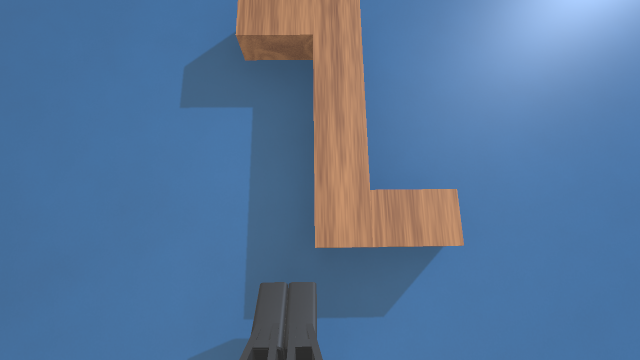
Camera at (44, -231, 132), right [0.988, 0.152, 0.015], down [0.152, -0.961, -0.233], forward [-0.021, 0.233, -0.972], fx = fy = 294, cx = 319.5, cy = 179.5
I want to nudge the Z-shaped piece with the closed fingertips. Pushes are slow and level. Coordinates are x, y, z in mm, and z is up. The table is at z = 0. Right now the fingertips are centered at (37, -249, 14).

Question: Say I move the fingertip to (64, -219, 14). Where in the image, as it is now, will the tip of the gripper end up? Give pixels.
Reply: (370, 227)

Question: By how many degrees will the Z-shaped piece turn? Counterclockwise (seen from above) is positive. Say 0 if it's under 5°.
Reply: 9

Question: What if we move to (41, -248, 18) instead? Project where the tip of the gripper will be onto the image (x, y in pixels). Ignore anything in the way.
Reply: (301, 298)

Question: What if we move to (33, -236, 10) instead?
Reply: (287, 258)
